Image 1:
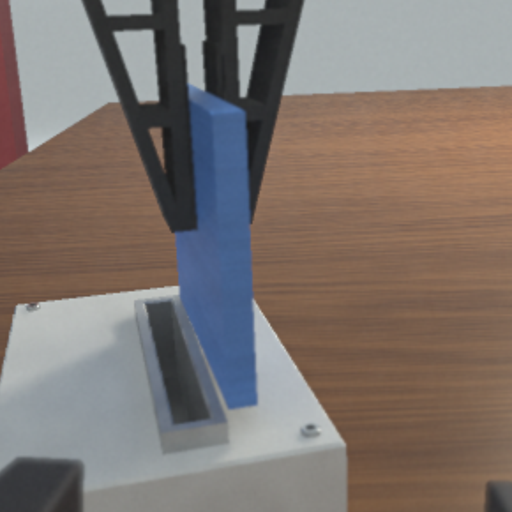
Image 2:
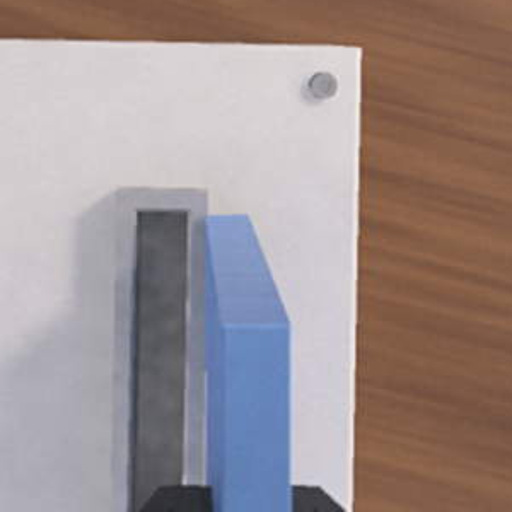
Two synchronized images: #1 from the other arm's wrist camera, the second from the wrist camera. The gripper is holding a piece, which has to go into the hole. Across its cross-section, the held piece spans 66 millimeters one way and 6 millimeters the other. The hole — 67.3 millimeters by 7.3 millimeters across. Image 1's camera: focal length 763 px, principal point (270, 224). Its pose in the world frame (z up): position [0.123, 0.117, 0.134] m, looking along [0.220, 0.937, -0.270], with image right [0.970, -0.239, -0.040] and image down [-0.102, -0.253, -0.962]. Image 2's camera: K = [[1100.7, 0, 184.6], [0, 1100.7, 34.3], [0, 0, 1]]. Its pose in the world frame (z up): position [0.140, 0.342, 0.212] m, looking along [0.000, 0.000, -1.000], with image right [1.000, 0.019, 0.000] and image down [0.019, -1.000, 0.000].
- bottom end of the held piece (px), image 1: (212, 342)
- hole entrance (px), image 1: (172, 350)
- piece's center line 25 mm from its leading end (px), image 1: (206, 243)
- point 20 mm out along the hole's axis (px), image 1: (165, 270)
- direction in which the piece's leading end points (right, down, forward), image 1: [0.03, 0.96, 0.27]
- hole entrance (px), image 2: (157, 452)
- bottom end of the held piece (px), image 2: (226, 450)
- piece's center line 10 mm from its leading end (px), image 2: (230, 479)
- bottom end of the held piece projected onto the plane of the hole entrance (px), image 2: (226, 450)
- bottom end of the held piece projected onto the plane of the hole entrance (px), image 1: (212, 343)
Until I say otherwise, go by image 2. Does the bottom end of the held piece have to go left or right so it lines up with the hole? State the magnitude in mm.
left, 9.7 mm
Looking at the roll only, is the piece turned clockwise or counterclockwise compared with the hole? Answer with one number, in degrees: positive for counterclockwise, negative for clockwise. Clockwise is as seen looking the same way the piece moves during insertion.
+1
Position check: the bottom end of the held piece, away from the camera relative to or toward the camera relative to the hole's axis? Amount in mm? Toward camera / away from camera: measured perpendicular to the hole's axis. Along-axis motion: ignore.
toward, 0.2 mm
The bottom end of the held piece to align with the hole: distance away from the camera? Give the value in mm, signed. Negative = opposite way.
+0.2
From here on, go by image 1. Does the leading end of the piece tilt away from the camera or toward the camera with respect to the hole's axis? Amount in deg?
0 degrees
